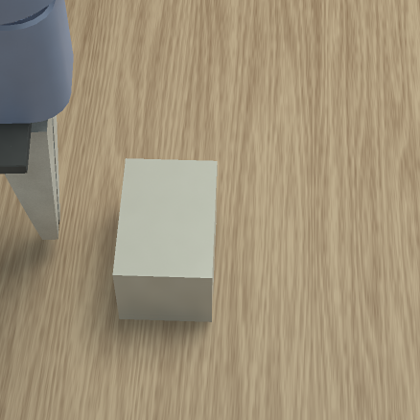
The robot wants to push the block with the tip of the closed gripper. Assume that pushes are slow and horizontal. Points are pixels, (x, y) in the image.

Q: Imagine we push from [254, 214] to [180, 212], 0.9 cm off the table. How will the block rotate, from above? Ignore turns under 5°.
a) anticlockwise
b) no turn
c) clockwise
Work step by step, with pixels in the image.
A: In the image, it goes mostly left.
The center of mass is at [168, 239]. Projected to the push's height, it's at [169, 253].
The push's line passes above the center of mass.
Pushing left, above the center of mass, turns it counterclockwise.
Answer: a
